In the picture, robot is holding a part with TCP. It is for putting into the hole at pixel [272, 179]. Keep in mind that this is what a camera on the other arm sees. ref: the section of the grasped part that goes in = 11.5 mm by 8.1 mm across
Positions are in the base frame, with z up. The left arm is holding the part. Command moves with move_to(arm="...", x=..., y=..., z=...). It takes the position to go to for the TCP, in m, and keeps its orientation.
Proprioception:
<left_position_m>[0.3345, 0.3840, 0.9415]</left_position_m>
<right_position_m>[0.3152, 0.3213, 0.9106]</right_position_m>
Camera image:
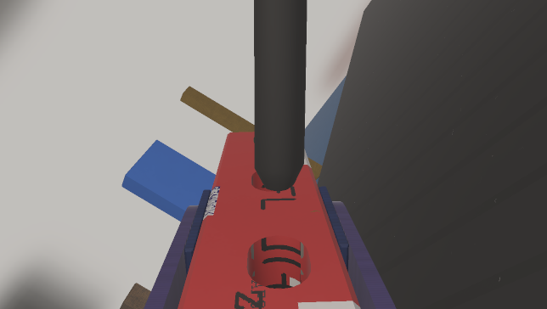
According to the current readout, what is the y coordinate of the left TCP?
0.3840 m
